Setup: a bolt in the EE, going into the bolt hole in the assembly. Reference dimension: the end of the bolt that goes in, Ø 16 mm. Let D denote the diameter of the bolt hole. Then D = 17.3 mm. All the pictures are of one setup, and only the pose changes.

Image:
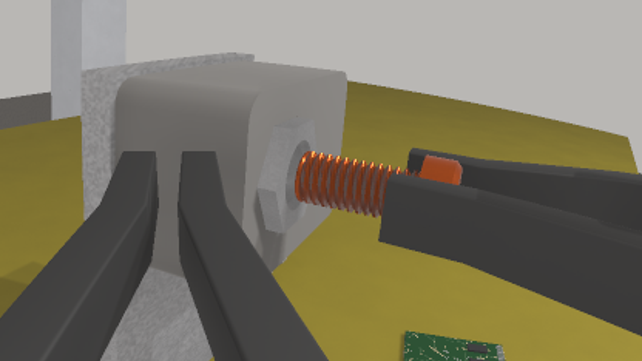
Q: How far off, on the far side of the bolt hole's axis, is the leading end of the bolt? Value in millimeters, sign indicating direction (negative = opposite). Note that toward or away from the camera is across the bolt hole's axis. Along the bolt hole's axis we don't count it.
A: +0.3
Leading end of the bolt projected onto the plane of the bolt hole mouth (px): (299, 175)

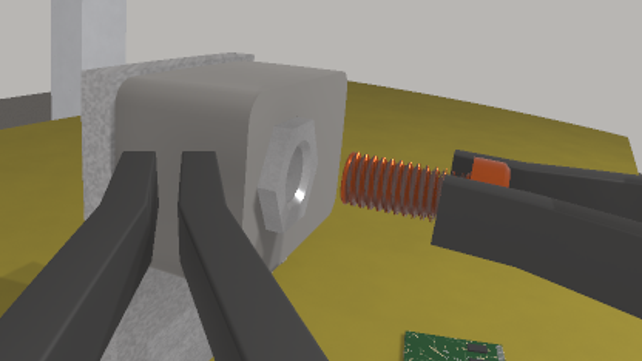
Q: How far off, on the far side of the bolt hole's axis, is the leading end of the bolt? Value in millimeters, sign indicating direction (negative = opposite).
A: +0.4
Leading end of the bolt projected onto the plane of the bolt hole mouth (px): (300, 168)

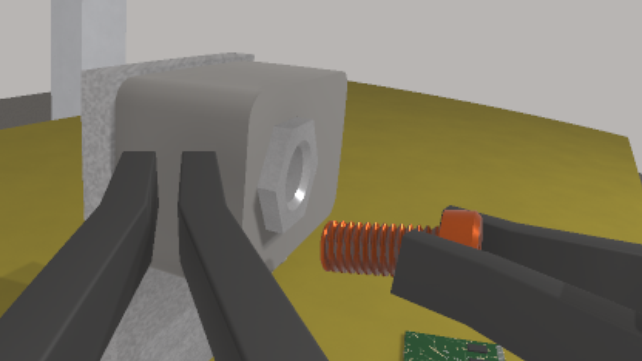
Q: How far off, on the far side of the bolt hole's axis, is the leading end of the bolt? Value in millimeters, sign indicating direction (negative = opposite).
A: +6.6
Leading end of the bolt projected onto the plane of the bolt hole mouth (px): (292, 237)

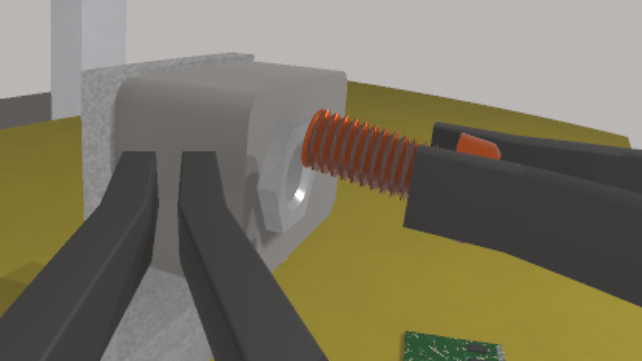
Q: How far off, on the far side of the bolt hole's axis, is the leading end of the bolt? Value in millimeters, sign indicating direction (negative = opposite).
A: -23.1
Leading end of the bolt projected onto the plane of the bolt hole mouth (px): (278, 131)

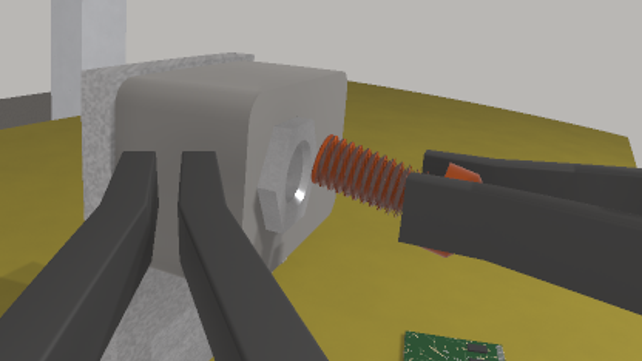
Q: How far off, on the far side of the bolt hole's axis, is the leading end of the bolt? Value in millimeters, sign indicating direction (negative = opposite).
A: -1.8
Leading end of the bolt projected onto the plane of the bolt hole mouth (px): (301, 154)

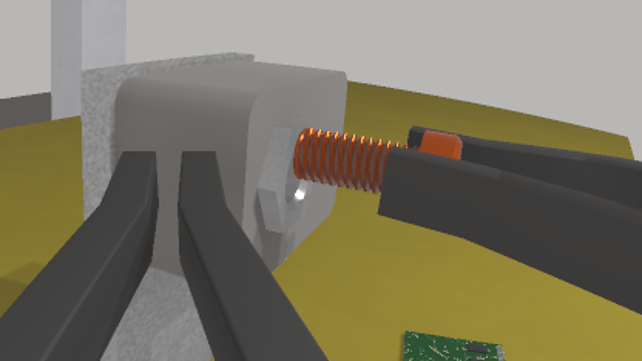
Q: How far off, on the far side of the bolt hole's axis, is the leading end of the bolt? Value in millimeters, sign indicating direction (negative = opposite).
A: -1.6
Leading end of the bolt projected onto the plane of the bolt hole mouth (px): (301, 153)

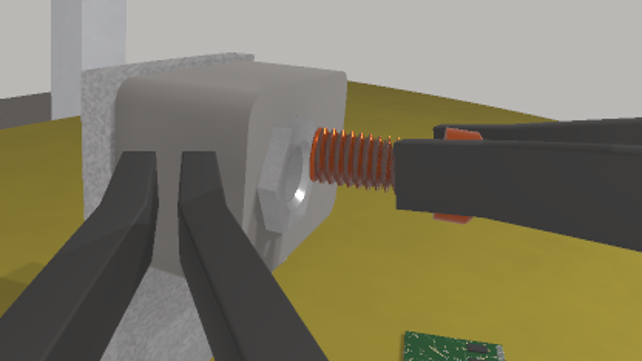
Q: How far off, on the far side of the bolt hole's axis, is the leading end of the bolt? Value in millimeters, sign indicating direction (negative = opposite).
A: -8.5
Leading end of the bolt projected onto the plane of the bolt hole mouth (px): (294, 150)
